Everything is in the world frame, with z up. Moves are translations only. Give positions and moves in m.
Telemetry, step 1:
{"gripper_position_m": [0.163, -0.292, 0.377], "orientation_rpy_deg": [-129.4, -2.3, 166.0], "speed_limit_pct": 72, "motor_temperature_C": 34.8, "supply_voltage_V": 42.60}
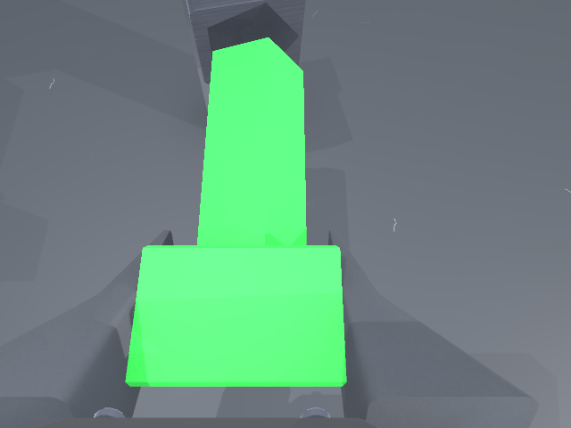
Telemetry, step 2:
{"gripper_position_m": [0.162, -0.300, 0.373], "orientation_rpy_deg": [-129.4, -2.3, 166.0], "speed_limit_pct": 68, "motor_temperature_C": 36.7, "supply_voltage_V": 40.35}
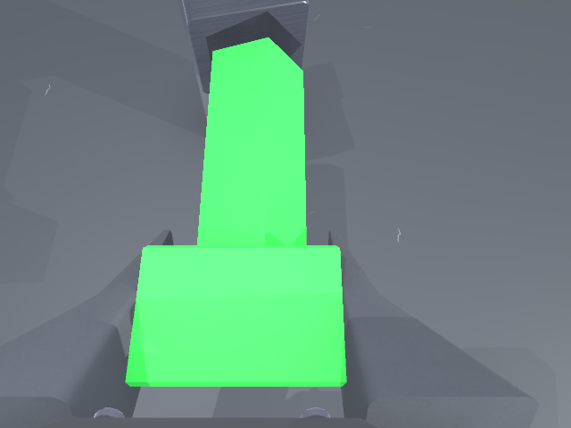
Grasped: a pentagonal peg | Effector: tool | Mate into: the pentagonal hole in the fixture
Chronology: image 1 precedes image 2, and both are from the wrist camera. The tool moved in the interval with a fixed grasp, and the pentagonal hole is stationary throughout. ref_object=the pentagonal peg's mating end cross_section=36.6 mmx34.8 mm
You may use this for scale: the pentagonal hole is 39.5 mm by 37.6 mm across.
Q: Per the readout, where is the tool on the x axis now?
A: 0.162 m

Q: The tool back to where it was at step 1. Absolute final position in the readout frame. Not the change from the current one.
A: [0.163, -0.292, 0.377]

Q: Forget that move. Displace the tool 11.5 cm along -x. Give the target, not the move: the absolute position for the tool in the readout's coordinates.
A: [0.047, -0.300, 0.373]
